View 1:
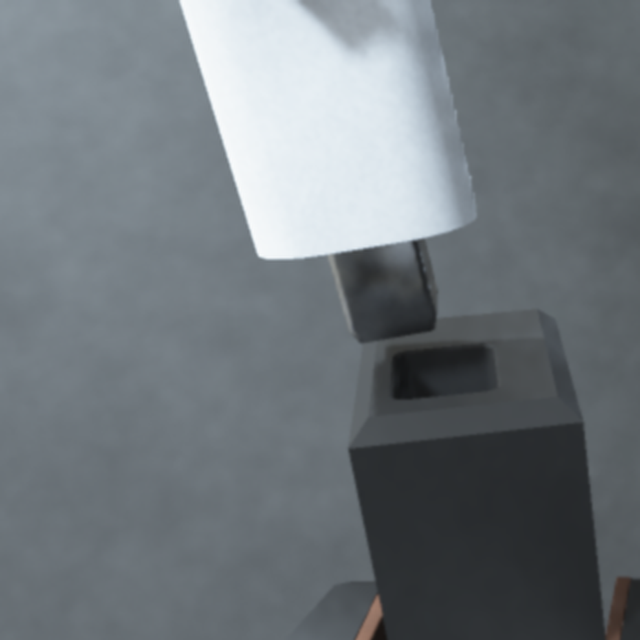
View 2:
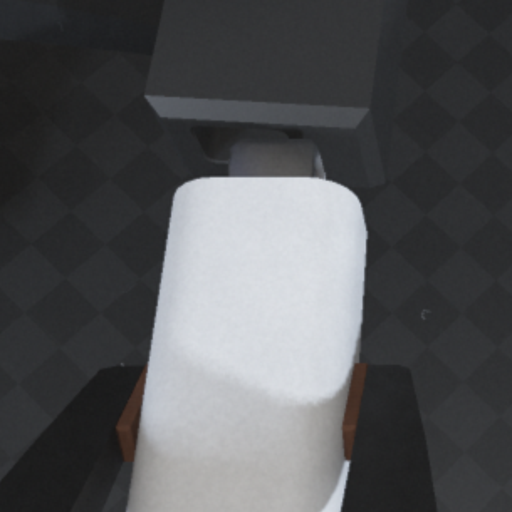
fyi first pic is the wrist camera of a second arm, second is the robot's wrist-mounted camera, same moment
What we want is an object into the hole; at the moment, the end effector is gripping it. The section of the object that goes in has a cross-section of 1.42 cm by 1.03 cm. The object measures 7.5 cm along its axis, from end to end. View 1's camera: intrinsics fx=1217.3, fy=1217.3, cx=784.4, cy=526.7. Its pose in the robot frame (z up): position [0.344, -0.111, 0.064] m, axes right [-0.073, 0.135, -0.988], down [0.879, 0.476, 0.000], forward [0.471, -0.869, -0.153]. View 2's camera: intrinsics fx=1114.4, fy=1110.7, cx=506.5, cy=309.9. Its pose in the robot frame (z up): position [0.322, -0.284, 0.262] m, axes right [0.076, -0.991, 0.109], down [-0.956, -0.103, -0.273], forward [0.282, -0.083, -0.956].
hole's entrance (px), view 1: [445, 370]
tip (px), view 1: [399, 324]
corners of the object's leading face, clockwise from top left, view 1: [365, 318], [436, 305], [435, 330], [358, 344]
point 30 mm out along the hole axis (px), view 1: [403, 111]
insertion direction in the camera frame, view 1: [0.01, 0.88, 0.48]
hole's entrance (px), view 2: [245, 147]
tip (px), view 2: [279, 154]
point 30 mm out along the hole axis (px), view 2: [217, 309]
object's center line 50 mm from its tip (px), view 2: [250, 440]
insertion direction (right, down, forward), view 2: [0.07, -0.93, 0.37]
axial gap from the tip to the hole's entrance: 3.8 mm
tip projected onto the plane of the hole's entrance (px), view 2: [283, 134]
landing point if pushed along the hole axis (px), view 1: [404, 353]
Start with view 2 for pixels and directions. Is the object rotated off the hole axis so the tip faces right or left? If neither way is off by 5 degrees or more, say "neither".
neither
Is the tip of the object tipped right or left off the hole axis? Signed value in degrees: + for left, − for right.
+3
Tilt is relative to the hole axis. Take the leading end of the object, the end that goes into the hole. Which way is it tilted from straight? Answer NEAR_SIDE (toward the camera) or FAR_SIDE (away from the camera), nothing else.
FAR_SIDE
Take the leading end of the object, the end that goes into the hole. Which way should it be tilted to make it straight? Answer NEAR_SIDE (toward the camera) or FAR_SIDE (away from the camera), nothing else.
NEAR_SIDE
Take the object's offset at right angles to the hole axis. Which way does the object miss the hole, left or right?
right
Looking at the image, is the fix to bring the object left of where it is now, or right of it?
The fix is to bring it left.
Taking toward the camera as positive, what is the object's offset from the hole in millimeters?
6.8 mm
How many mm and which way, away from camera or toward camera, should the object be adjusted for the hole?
6.8 mm away from the camera.
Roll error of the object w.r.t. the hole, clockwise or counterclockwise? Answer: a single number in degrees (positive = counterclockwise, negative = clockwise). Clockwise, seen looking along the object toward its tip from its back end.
0
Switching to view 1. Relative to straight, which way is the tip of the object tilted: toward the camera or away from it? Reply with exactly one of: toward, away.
toward
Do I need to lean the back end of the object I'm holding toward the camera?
Yes.
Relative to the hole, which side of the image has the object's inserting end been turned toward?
Right
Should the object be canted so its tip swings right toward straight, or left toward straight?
Left
